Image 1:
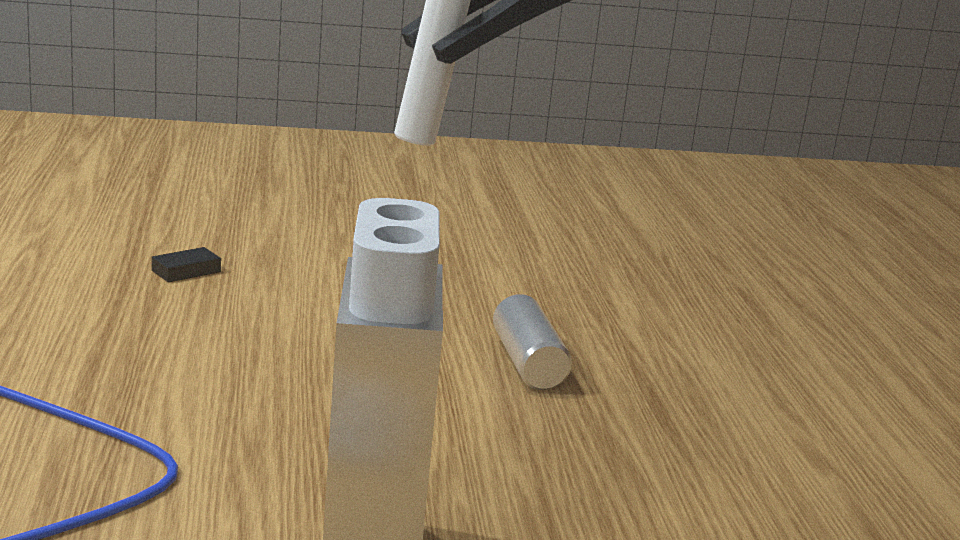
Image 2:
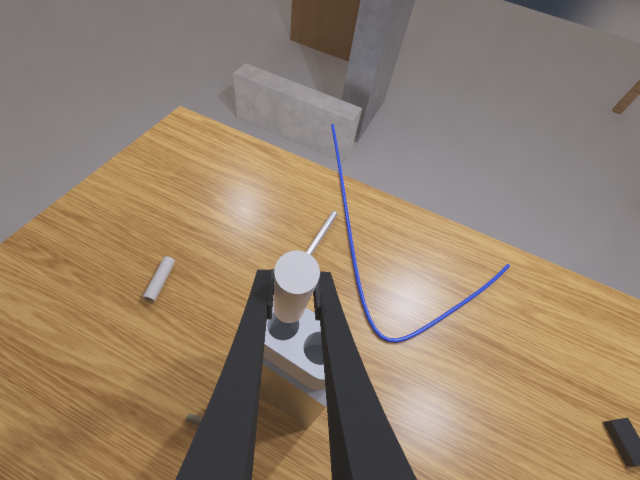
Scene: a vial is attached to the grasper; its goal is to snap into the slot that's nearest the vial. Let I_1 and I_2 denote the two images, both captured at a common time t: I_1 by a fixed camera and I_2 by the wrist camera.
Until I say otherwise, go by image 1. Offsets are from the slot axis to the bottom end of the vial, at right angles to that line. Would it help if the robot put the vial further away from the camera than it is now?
No
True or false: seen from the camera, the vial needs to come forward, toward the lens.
True
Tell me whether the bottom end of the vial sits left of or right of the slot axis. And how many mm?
2.9 mm right
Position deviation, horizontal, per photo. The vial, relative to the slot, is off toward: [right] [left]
Right
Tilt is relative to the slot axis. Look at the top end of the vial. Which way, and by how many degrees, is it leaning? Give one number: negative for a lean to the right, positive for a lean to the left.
-9°
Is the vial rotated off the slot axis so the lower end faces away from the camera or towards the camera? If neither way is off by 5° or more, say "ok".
towards
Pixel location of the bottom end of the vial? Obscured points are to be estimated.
(414, 140)
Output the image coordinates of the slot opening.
(398, 234)
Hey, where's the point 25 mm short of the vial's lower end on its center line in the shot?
(430, 74)
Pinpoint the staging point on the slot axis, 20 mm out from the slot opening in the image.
(402, 184)
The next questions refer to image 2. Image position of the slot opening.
(283, 324)
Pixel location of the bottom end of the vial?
(289, 307)
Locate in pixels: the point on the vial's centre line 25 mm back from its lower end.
(292, 295)
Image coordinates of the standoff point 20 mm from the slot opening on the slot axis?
(284, 311)
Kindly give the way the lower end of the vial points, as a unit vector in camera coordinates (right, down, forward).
[-0.13, 0.39, 0.91]
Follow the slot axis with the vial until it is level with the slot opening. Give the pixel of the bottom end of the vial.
(286, 332)
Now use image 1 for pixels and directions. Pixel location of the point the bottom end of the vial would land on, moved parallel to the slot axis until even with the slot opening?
(406, 231)
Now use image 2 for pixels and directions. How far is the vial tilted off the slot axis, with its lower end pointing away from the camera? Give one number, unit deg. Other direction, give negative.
11
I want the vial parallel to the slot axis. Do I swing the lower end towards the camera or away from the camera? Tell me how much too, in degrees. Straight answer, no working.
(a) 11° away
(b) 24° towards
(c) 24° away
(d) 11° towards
d
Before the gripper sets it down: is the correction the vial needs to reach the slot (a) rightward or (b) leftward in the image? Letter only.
b
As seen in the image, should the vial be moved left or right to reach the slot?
Left
